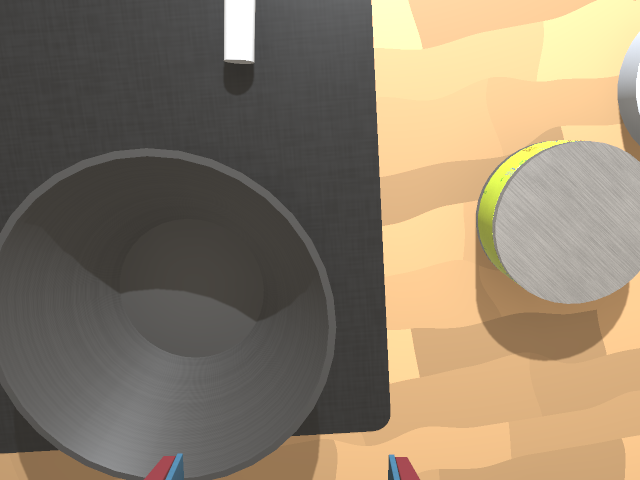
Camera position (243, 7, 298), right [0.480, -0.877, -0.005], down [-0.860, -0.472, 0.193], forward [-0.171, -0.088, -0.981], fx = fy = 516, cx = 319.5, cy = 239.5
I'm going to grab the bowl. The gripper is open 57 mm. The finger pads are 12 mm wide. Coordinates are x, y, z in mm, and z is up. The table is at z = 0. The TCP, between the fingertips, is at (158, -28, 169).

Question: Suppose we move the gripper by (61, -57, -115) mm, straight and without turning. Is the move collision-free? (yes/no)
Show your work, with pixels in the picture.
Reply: Path of the gripper's tip: (285, 472) to (463, 274)
Height above the table: 169 mm to 54 mm
Nothing is in the way.
Answer: yes

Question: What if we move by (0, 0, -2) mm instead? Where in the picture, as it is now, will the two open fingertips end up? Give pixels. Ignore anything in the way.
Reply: (186, 467) and (387, 467)

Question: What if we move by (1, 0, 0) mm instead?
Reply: (186, 467) and (390, 468)

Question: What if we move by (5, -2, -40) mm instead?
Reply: (224, 391) and (385, 392)
